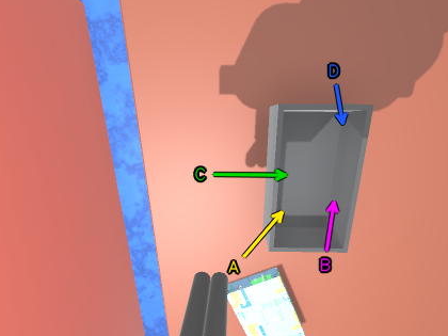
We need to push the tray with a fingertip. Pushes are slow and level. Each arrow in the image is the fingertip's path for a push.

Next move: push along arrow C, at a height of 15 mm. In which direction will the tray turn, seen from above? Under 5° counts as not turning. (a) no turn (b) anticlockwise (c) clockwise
a
